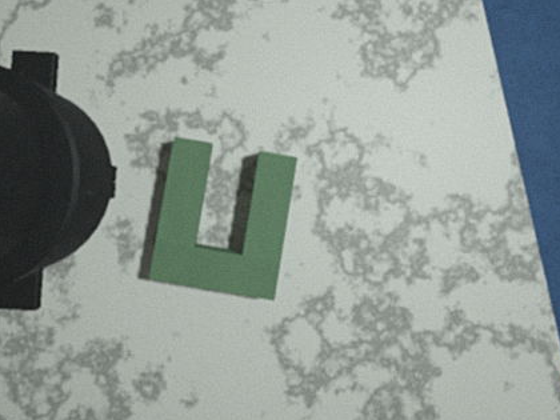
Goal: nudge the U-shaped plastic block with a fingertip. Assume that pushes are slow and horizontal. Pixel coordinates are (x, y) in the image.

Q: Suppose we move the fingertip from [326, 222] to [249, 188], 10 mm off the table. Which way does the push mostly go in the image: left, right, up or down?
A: left

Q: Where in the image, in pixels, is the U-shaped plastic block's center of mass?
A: [222, 224]

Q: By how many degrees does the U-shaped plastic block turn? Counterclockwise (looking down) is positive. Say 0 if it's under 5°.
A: 20
